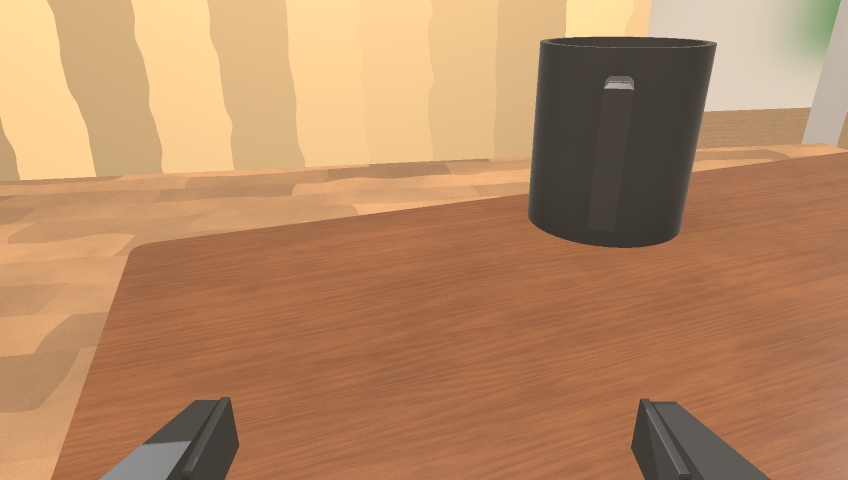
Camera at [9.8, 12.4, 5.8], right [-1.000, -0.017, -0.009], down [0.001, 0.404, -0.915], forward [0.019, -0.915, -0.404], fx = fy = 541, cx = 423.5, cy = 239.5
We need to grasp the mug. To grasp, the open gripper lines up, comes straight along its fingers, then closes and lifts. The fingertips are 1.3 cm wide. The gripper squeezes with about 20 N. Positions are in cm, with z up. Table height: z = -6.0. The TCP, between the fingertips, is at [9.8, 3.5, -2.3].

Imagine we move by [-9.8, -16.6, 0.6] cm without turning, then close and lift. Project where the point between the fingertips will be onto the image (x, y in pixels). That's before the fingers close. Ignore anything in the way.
[637, 169]

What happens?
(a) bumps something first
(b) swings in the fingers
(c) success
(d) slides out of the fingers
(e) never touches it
c
